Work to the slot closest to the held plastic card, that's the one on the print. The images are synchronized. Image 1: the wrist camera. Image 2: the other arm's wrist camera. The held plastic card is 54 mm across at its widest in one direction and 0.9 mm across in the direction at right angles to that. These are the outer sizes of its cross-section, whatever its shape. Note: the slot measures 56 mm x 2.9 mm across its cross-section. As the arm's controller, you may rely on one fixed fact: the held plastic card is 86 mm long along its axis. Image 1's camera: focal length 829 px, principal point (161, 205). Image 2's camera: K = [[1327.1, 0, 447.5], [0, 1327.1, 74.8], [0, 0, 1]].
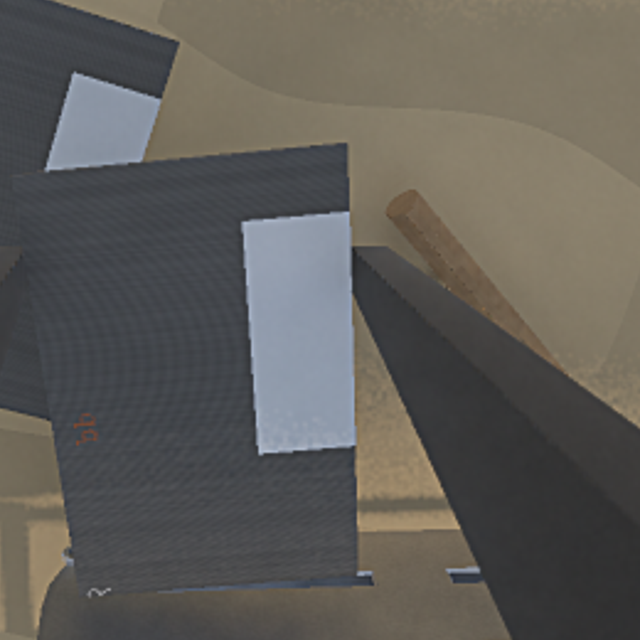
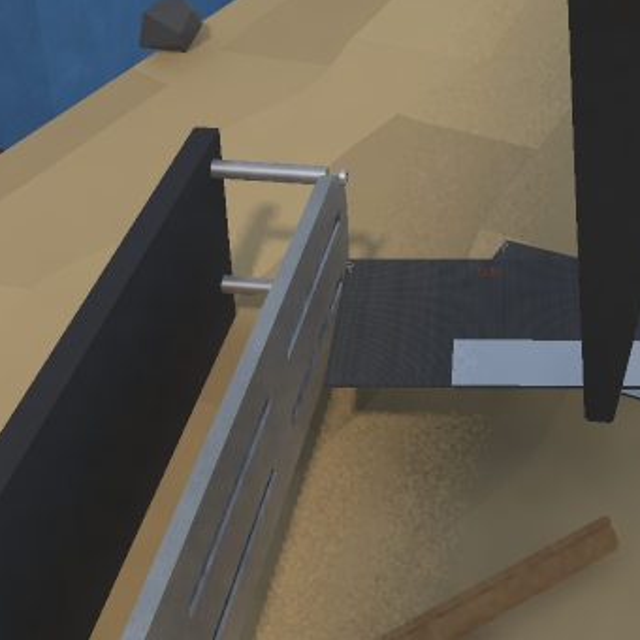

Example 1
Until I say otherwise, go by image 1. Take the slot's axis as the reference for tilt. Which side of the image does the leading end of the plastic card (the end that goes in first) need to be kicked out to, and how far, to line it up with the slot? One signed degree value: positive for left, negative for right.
5°
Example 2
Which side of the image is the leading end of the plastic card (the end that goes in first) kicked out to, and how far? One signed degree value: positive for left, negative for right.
-5°
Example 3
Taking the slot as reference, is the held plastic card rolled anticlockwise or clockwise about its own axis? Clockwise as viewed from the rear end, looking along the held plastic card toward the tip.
Clockwise
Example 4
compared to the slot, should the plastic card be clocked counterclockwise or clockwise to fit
counterclockwise
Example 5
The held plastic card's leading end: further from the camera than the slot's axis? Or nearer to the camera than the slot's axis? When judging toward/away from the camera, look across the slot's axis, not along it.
Nearer
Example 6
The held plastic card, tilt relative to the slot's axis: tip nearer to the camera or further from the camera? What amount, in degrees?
Further, 2°
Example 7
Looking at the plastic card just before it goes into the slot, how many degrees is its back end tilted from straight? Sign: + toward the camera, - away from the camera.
+2°
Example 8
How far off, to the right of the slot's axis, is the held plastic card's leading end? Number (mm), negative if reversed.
-3
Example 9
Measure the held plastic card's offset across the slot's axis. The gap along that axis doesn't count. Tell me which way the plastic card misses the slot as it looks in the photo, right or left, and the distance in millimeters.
Left, 3 millimeters
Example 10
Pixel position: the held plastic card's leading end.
(218, 585)
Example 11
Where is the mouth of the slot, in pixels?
(234, 582)
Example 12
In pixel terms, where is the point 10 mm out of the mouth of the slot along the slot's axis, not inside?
(235, 540)
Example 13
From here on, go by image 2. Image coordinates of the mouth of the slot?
(319, 342)
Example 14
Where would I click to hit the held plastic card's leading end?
(336, 318)
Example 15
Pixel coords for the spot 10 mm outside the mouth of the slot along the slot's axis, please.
(359, 345)
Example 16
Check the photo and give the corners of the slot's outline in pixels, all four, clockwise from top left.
(341, 273), (342, 282), (293, 422), (292, 412)
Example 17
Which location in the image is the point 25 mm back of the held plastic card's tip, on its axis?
(436, 318)
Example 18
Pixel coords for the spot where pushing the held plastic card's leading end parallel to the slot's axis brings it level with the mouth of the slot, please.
(321, 317)
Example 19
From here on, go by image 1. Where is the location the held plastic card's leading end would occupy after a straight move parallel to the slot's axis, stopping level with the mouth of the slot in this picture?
(217, 600)
